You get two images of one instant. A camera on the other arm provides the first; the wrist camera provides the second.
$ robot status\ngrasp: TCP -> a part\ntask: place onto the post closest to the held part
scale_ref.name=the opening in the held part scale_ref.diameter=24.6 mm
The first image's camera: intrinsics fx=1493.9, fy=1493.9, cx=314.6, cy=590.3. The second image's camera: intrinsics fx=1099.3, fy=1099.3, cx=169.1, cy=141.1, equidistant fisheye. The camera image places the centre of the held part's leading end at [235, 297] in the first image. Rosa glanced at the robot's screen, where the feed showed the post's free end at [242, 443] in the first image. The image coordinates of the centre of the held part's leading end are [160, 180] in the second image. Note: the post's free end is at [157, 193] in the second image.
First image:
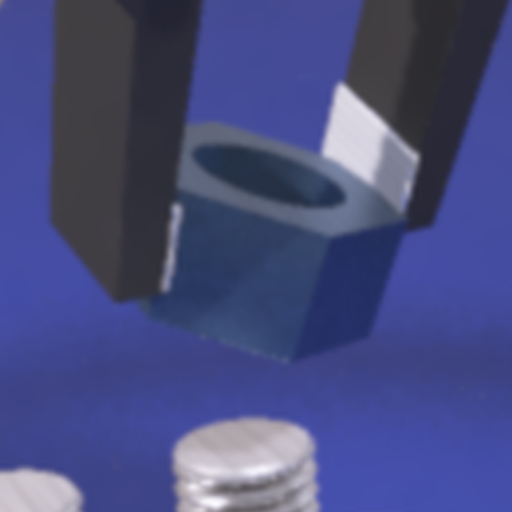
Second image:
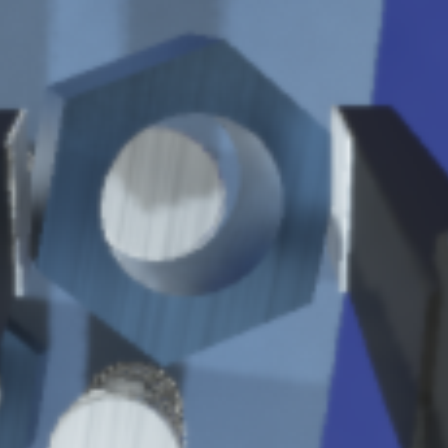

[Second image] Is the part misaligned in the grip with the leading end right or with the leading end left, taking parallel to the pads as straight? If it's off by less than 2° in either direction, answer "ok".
left

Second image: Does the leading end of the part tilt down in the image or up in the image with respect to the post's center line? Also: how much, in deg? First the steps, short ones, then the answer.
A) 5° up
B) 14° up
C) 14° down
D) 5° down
Leading end at [160, 180]
20 mm back along its center line: [193, 205]
If it were straight, that would be at [157, 167]
The difference has a component of 38.0 px down in the image
At about 7.62 px/mm, that's 38.0 / 7.62 = 5.0 mm
Its rear end leans asin(5.0 / 20) = 14° that way, so its leading end points up in the image
So: B

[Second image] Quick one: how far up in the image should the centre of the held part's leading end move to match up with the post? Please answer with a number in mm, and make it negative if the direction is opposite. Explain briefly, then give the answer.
Leading end at [160, 180], post at [157, 193]
Gap along the axis ≈ 24.8 mm
Pushed straight on, it lands at [163, 192]
Its miss has a component of 0.4 px up in the image
Scale that way ≈ 5.83 px/mm
Offset = 0.4 / 5.83 = 0.1 mm
So: -0.1

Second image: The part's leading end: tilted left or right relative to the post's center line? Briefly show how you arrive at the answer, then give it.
Leading end at [160, 180]
20 mm back along its center line: [193, 205]
If it were straight, that would be at [157, 167]
The difference has a component of 35.8 px right
At about 7.64 px/mm, that's 35.8 / 7.64 = 4.7 mm
Its rear end leans asin(4.7 / 20) = 14° that way, so its leading end points left
So: left
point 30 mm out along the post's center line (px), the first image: [227, 266]
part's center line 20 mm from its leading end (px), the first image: [269, 177]
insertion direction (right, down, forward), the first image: [0.06, 0.88, 0.47]
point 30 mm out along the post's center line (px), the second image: [152, 177]
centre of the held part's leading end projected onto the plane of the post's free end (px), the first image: [247, 442]
